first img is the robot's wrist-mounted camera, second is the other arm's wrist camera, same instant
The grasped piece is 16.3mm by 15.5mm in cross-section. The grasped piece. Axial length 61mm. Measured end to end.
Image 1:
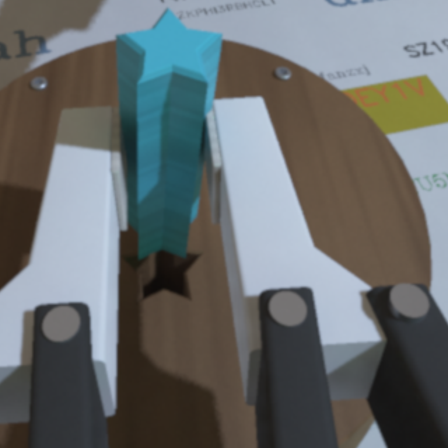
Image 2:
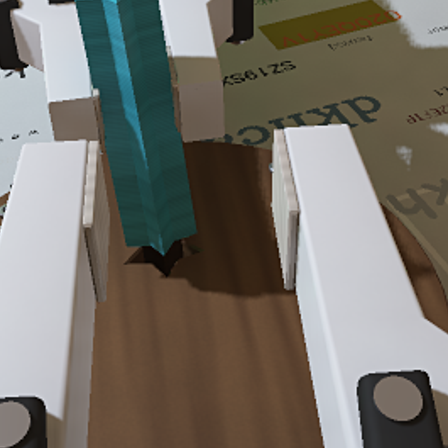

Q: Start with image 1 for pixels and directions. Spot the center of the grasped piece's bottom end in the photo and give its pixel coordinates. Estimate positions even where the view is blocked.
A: (160, 230)
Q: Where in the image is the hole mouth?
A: (162, 266)
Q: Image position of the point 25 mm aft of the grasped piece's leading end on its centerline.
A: (163, 171)
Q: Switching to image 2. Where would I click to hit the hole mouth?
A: (162, 248)
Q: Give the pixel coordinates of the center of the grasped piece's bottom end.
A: (161, 235)
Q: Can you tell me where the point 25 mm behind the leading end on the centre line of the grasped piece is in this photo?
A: (143, 142)
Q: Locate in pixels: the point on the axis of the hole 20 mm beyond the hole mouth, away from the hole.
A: (153, 182)
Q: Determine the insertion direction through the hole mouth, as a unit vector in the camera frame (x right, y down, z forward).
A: [0.09, 0.86, 0.51]
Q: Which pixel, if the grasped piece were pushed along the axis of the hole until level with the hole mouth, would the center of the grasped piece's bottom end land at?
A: (164, 260)
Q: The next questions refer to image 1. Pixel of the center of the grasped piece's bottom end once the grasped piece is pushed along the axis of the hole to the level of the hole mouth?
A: (161, 249)
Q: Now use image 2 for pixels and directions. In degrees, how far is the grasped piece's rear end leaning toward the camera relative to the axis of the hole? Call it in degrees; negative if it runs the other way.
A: -6
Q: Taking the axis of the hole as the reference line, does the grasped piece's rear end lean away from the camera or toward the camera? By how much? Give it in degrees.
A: 6 deg away
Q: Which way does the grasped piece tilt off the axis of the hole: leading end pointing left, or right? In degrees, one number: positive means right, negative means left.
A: 2
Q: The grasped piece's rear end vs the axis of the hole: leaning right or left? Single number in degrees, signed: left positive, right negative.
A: 2
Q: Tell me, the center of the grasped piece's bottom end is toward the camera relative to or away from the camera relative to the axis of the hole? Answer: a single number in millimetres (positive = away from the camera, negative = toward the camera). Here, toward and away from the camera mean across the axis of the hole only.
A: -4.4
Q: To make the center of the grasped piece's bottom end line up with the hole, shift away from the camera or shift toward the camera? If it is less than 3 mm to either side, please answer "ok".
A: Away
